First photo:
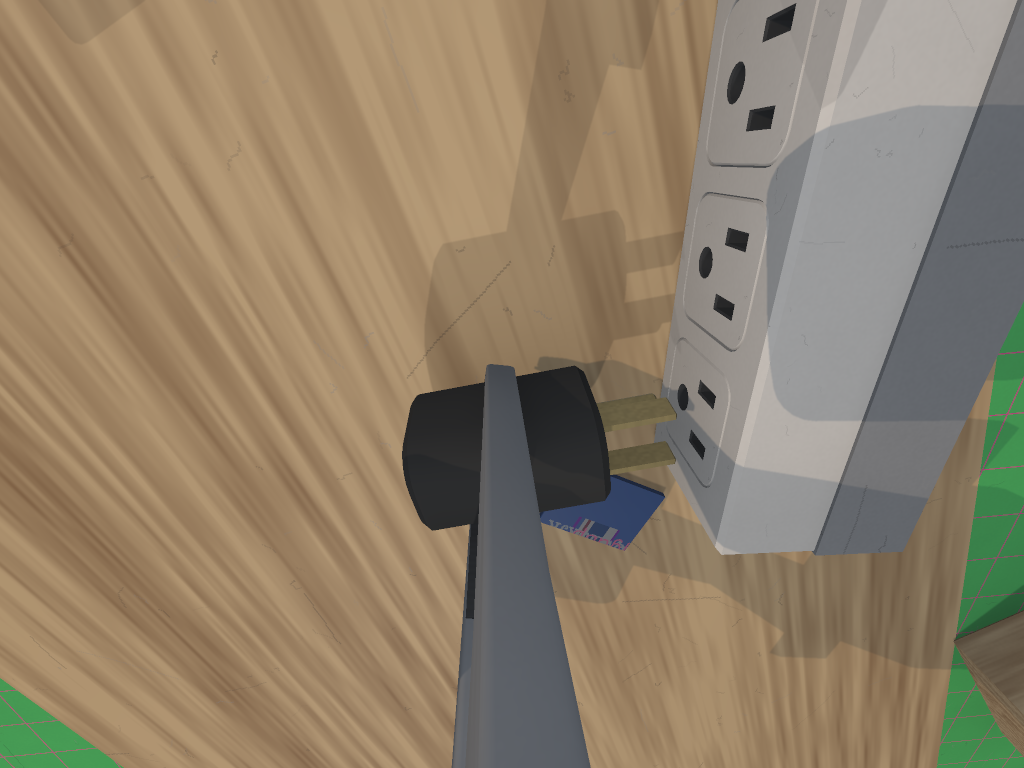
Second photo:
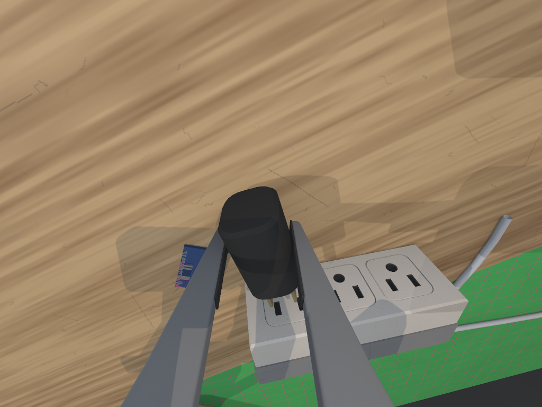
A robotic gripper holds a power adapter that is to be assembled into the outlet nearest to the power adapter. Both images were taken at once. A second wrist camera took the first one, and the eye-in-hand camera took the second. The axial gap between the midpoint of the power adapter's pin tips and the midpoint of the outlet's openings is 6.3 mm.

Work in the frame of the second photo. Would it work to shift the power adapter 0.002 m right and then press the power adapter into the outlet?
No. Swing the power adapter's back end 10° right, pivoting on its tip. Roll it 7° counterclockwise, as seen from its back end. Then make that move, and push it straight in.

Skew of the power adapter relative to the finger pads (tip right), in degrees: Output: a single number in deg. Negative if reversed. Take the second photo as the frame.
17
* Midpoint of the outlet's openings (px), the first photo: x=692, y=408
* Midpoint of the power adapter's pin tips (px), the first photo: x=664, y=416
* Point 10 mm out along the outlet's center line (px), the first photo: x=649, y=410
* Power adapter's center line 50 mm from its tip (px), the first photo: x=452, y=454
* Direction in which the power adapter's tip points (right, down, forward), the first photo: [0.98, -0.18, -0.04]
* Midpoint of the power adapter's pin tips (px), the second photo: x=282, y=291
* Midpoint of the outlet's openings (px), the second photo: x=287, y=297
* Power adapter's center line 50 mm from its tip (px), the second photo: x=253, y=221
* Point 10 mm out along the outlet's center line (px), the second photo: x=285, y=286
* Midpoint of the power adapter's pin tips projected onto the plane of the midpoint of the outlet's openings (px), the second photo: x=283, y=298
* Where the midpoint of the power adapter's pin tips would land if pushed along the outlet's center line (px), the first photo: x=690, y=416
